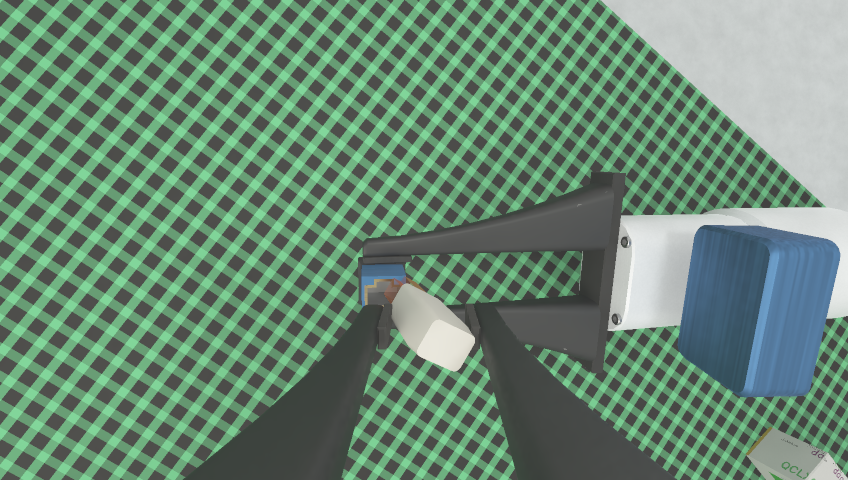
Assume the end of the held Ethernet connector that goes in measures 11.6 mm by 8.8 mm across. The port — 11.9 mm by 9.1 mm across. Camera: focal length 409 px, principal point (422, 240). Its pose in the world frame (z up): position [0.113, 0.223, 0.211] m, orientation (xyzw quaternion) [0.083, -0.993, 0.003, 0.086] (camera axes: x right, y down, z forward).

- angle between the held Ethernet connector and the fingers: 18°
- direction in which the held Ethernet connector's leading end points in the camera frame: [-0.30, -0.19, 0.93]
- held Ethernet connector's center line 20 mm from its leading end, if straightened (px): (407, 313)
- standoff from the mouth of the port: 5.7 mm

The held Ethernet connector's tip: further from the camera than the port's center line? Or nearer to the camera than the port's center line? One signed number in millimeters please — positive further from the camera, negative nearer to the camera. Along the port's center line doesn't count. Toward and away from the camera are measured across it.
-2.1

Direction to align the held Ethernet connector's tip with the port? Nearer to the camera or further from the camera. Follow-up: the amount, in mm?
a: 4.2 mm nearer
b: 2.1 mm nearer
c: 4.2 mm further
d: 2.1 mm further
d

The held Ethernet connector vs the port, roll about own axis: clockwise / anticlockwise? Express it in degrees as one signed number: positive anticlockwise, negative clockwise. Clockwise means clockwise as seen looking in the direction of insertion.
-31

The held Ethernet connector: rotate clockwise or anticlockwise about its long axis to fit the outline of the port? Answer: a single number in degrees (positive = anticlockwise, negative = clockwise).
31
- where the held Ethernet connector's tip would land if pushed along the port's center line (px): (400, 287)

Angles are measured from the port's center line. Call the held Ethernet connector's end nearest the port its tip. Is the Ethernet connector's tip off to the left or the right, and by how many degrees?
The left, 10°

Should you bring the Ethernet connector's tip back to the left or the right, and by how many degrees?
The right, 10°
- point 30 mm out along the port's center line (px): (388, 330)

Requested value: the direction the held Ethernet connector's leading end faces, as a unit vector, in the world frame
[0.17, -0.15, -0.97]

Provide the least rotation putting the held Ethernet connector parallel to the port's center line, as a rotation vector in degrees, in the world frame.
[-2, 9, -2]

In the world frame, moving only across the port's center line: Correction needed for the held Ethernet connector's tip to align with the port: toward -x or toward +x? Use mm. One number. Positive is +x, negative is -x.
5.5

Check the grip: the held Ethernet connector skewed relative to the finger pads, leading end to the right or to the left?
left
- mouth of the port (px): (383, 296)
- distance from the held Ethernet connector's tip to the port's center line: 7.0 mm
